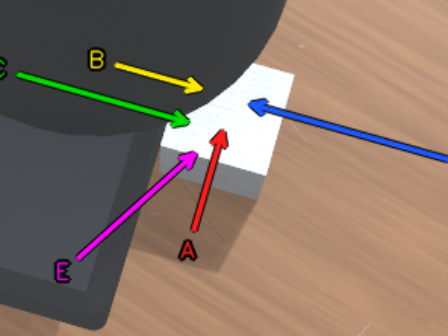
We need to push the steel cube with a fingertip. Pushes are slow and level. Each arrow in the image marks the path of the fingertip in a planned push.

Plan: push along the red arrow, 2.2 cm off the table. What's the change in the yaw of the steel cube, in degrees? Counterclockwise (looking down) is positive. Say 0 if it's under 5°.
0
